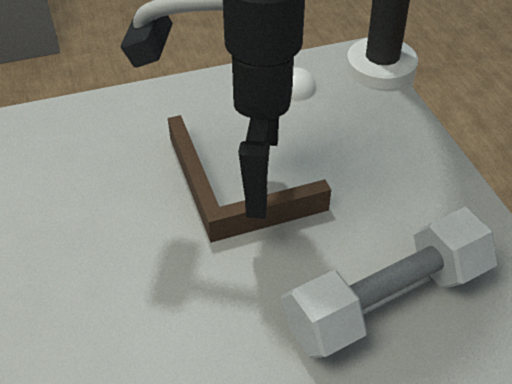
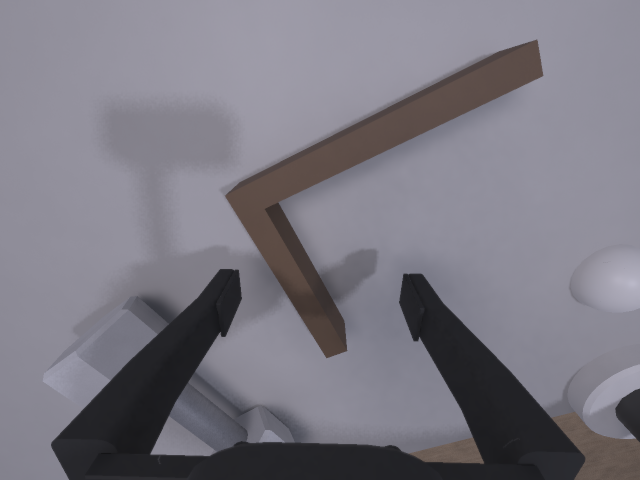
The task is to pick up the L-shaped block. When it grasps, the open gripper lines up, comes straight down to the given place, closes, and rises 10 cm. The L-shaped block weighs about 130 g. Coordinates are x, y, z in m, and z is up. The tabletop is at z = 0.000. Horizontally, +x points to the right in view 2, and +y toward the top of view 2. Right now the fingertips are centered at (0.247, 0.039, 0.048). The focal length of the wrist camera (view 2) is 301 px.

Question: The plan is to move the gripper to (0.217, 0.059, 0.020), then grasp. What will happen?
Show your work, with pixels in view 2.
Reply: Open fingertips: (199, 231) and (343, 234)
Their height above the table: 0.020 m
Way in: clear.
The fingers overlap it by 0.012 m from their tips.
Width at the pads: 0.026 m
Once gripped, the pads press on it head-on.
Weight: about 130 g
Center of mass: (336, 202), 0.044 m horizontally from the middle of where it's gripped
The pads can hold that.
Answer: It's held firmly, and lifts cleanly.
